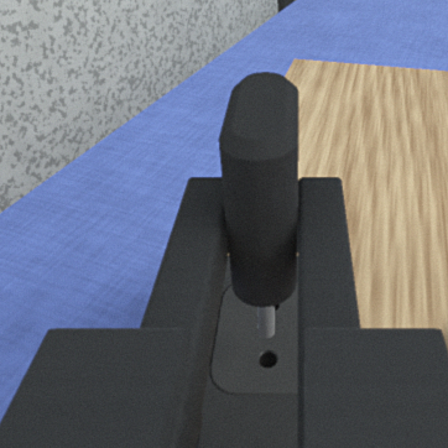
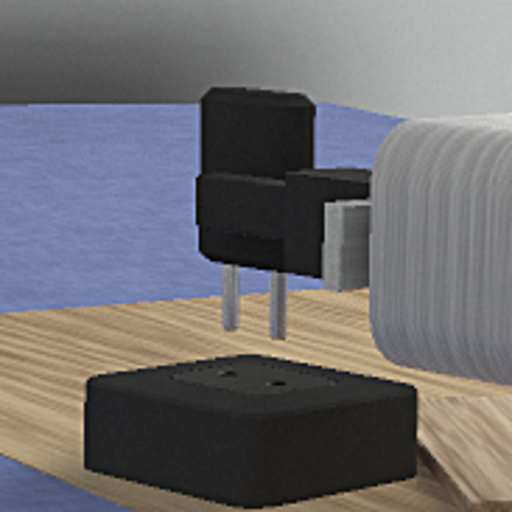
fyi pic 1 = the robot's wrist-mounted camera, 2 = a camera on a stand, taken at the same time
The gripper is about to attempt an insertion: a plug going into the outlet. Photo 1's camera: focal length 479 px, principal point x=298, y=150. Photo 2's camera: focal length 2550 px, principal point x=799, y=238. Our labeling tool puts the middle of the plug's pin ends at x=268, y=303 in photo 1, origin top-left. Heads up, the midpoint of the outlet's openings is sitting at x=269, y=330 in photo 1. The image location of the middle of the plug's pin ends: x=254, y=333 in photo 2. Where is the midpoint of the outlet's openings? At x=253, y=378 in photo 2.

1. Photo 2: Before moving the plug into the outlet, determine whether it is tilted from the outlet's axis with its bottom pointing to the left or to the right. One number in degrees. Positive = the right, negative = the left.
0
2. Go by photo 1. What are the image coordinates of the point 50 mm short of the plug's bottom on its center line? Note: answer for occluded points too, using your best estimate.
x=263, y=156
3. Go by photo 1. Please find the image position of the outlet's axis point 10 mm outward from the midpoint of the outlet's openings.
x=268, y=307
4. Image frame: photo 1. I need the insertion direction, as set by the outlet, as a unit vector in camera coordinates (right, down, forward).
[-0.01, 0.84, 0.54]
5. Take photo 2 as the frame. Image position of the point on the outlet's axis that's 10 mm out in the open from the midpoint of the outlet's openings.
x=253, y=341
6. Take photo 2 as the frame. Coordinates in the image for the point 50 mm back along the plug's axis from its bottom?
x=257, y=144
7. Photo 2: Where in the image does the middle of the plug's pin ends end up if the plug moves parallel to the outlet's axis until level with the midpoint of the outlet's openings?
x=253, y=378
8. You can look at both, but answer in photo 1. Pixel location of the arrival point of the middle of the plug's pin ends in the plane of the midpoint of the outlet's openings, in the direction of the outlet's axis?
x=269, y=330
